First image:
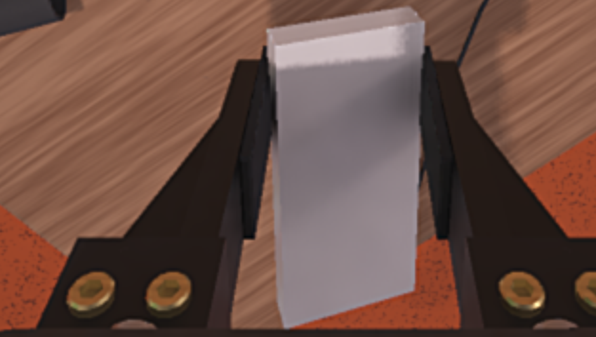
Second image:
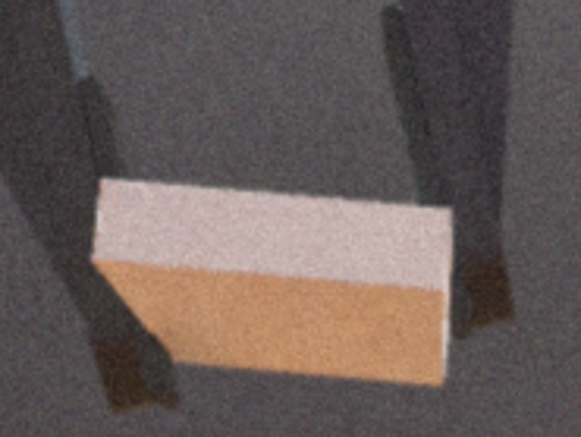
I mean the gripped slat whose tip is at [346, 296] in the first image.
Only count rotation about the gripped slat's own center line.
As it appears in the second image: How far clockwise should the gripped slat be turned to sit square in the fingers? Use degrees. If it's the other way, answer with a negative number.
-18
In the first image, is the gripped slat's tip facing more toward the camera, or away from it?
away
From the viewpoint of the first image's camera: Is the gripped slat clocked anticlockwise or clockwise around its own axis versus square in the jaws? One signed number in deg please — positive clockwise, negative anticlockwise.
-18
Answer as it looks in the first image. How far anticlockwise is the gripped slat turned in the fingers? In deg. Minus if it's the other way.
18
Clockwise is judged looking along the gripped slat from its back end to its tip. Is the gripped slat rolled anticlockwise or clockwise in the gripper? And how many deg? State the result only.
anticlockwise, 18 degrees
